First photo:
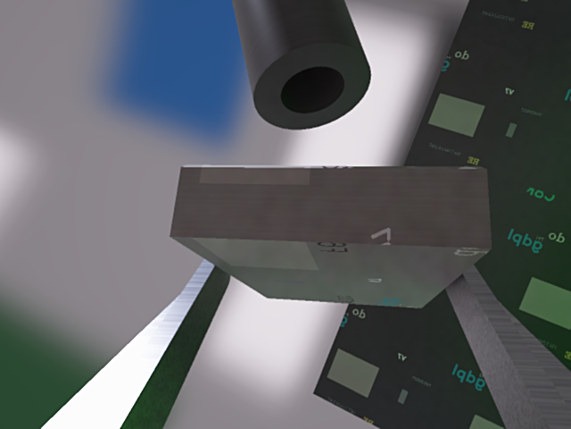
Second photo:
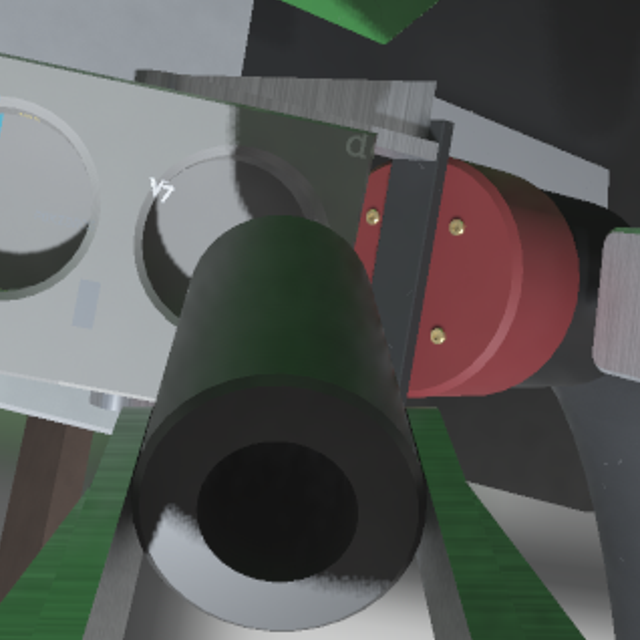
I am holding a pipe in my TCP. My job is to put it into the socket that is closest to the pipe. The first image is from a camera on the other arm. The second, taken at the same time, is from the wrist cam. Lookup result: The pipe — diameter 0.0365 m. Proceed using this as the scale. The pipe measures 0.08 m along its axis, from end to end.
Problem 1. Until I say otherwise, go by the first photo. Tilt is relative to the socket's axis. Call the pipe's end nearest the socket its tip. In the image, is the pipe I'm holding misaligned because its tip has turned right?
Yes

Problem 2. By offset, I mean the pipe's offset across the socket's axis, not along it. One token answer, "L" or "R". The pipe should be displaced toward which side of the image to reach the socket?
R

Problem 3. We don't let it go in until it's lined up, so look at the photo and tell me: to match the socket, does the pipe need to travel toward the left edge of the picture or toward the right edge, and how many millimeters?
Toward the right edge, 11 mm

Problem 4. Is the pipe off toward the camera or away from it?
toward

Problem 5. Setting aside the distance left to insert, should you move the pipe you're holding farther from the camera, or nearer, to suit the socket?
Farther

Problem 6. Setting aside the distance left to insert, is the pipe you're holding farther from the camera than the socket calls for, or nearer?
Nearer

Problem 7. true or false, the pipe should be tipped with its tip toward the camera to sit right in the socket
false

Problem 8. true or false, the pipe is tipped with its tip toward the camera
true
